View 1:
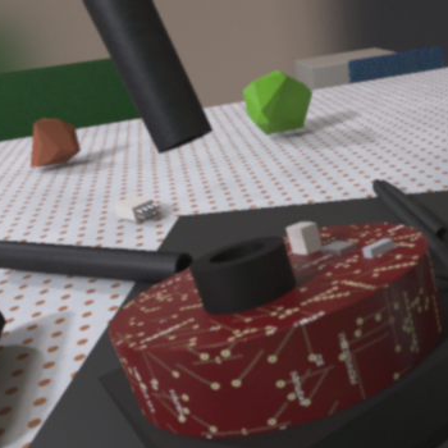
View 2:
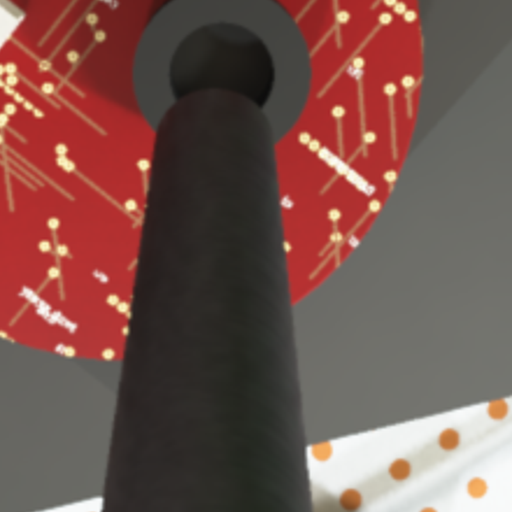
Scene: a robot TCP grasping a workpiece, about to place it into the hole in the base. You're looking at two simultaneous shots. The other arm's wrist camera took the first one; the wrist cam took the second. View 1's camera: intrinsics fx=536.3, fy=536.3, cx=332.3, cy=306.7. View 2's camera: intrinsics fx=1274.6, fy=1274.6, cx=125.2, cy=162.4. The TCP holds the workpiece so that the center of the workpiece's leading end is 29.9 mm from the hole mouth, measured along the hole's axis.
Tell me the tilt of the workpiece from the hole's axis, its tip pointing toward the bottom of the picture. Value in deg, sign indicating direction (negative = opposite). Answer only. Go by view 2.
-9

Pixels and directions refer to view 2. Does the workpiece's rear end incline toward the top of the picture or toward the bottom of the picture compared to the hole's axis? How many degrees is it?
Down, 9 degrees

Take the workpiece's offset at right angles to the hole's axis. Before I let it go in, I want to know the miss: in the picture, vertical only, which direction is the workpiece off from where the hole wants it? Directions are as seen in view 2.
Down
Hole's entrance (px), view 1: (236, 252)
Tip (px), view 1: (186, 141)
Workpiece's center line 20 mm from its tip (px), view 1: (147, 61)
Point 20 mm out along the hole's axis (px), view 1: (212, 177)
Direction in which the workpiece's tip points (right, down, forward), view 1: [0.39, 0.88, 0.29]
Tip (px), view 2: (214, 145)
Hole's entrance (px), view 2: (221, 75)
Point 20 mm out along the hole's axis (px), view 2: (222, 97)
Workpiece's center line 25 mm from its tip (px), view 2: (212, 228)
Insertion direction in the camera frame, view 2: [0.07, -0.21, 0.98]
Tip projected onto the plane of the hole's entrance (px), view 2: (214, 105)
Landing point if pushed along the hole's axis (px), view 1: (223, 254)

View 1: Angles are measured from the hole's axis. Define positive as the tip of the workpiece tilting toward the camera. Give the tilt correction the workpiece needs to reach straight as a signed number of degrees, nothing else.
-5

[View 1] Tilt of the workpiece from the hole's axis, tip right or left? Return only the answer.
Right

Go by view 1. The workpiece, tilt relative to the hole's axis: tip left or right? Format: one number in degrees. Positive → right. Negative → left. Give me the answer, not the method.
+8
